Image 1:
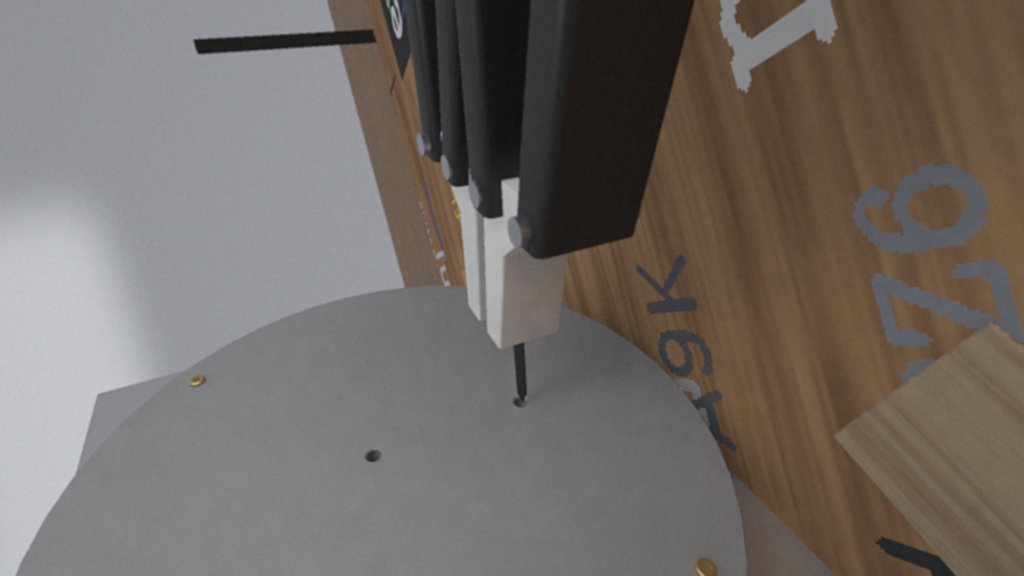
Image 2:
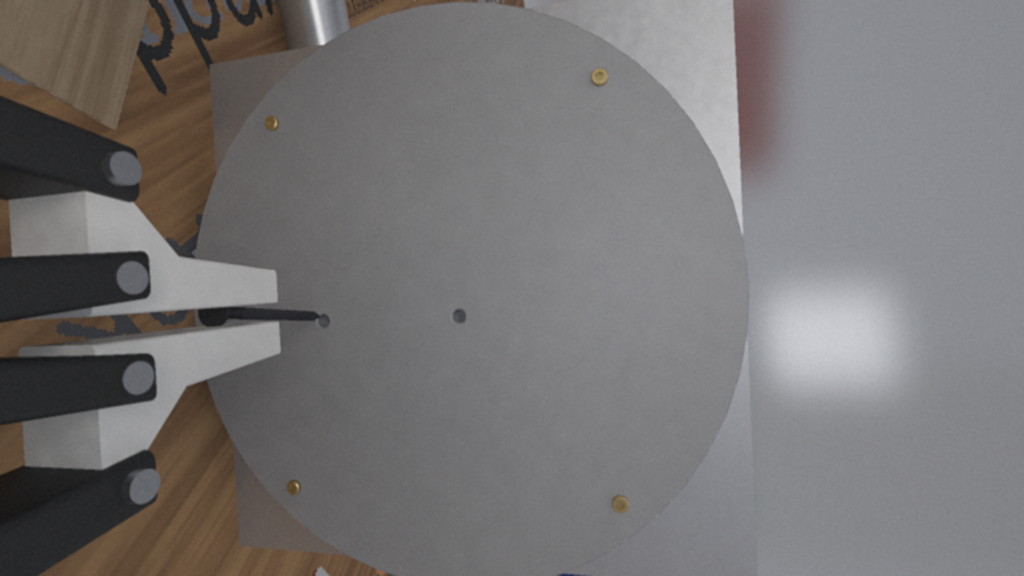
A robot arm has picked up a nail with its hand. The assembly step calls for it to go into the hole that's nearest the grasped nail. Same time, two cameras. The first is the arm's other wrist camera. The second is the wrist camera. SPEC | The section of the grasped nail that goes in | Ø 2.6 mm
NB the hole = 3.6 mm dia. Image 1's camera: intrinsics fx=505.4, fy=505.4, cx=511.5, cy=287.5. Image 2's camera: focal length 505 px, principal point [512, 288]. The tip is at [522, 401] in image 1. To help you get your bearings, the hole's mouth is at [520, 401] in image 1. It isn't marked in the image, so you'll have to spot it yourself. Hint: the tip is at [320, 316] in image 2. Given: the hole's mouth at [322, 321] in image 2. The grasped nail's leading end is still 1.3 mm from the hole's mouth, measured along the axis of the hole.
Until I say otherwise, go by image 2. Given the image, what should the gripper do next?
Swing the nail's rear end 5° down in the image and 7° farther from the camera, pivoting on its tip. Shift the nail 1.4 mm down in the image. Then push it straight in.
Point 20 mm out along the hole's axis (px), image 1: [521, 342]
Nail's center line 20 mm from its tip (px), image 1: [519, 349]
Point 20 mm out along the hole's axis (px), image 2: [271, 329]
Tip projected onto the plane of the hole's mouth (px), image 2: [322, 316]
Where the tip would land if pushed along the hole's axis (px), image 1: [522, 405]
